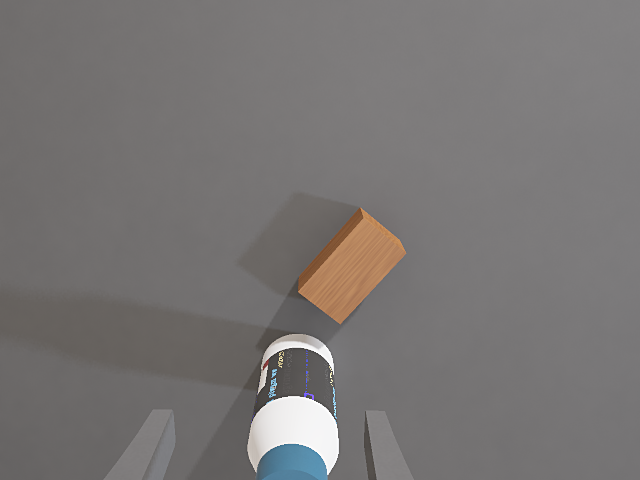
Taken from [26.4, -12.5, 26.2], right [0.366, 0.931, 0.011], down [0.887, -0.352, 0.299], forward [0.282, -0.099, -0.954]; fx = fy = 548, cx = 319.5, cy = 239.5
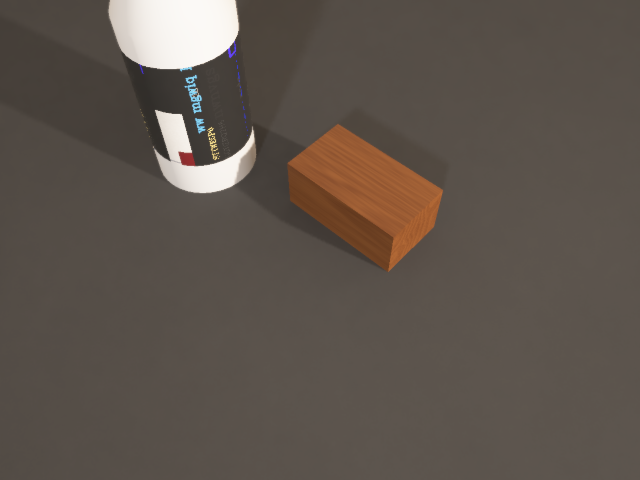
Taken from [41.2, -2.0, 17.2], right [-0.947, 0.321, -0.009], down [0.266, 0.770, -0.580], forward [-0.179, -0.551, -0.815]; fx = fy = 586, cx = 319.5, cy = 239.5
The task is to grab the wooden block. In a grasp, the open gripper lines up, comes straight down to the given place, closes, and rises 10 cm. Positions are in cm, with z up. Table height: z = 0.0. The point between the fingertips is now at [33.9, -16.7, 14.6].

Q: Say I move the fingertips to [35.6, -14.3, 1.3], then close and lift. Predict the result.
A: It's held firmly, and lifts cleanly.
